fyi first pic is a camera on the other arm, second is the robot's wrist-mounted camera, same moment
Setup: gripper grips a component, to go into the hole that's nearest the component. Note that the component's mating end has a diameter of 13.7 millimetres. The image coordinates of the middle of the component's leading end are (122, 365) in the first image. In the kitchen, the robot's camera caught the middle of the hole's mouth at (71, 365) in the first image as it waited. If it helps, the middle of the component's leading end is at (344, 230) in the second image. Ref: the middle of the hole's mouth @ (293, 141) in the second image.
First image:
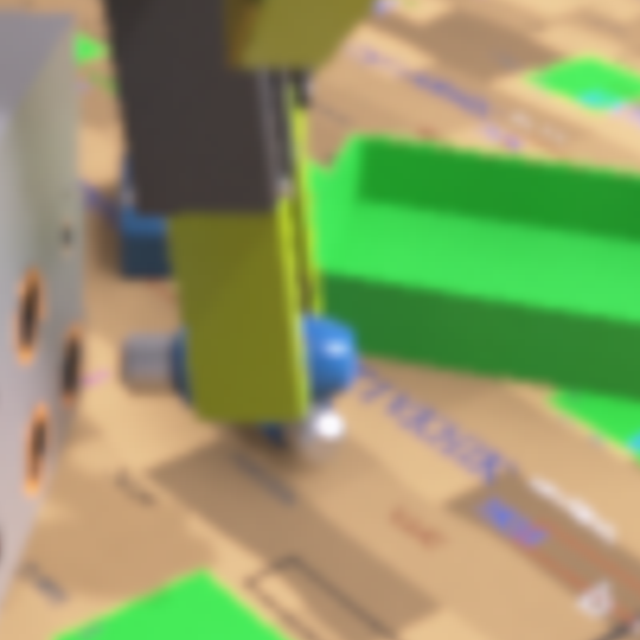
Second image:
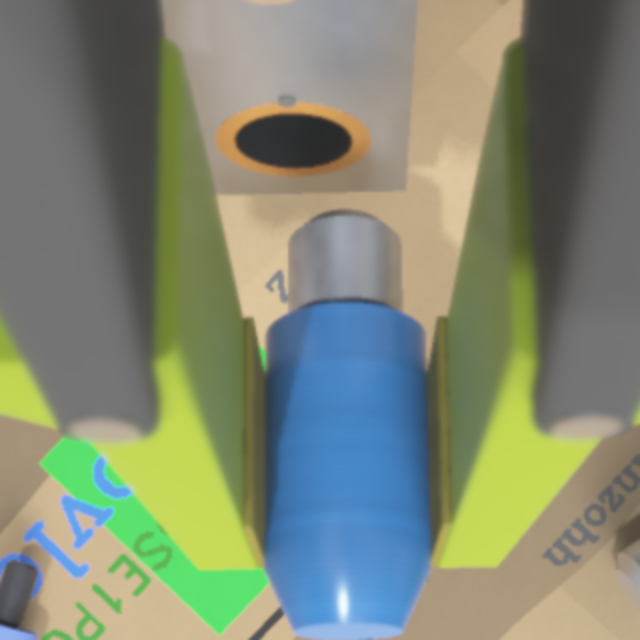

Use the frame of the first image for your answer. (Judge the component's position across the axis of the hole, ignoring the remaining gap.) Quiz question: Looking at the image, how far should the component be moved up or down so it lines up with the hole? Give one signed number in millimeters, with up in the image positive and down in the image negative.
-1.1 mm
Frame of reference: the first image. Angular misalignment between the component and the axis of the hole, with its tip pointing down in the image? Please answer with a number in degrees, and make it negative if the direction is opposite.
6.0
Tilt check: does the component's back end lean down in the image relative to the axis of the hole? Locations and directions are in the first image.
no
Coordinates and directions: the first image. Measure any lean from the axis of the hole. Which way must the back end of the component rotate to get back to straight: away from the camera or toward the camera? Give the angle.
Away from the camera, 4.4°
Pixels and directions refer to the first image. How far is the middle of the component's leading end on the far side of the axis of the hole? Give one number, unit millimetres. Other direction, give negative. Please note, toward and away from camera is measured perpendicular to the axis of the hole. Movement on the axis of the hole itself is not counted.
6.3
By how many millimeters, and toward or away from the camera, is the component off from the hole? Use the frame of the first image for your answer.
6.3 mm away from the camera.
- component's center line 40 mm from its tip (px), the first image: (306, 361)
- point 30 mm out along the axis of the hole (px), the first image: (211, 378)
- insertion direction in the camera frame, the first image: [-0.98, -0.07, 0.18]
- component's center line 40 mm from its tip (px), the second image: (347, 551)
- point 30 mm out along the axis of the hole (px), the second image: (297, 390)
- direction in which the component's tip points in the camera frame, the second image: [-0.01, -0.98, 0.18]
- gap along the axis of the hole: 9.8 mm
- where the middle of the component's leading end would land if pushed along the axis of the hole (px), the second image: (343, 151)
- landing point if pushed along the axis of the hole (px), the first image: (77, 360)
